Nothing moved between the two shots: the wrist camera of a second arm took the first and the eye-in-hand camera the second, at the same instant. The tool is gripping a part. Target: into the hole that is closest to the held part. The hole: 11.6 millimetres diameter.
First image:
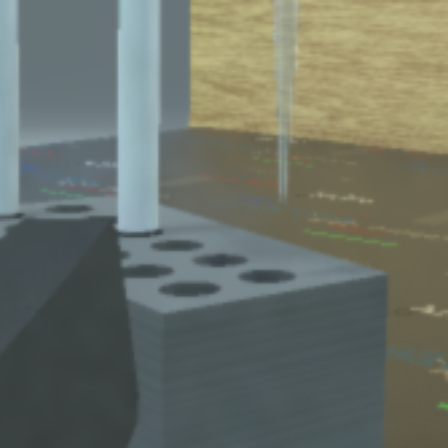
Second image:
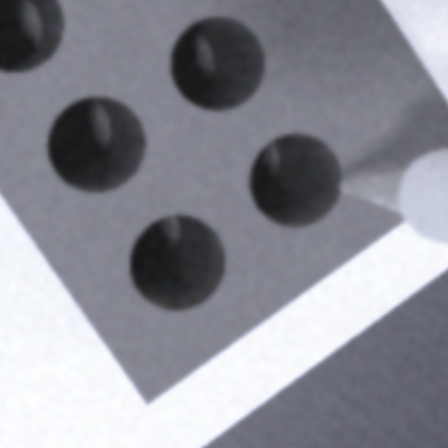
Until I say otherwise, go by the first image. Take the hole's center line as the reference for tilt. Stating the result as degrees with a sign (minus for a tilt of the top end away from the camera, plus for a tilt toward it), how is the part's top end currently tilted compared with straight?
-2°
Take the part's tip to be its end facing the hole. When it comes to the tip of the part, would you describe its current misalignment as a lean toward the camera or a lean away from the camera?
Toward
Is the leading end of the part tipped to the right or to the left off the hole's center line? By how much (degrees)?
0°
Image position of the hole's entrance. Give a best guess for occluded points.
(267, 276)
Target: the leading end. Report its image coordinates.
(282, 204)
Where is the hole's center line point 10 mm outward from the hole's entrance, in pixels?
(268, 227)
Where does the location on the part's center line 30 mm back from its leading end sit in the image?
(285, 52)
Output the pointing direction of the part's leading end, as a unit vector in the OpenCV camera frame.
[-0.04, 1.00, 0.09]
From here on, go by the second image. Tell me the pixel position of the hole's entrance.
(296, 180)
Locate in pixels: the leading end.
(344, 186)
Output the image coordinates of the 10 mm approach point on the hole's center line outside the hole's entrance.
(312, 185)
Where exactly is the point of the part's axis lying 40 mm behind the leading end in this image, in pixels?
(434, 195)
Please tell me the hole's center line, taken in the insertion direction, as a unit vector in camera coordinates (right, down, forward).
[-0.29, 0.03, 0.96]
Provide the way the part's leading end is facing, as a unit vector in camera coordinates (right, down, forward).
[-0.29, 0.07, 0.96]
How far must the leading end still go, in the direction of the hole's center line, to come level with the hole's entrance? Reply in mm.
14.6 mm
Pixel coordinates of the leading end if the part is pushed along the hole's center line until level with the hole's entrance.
(318, 178)
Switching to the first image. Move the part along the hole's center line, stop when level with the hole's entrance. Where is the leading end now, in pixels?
(281, 276)
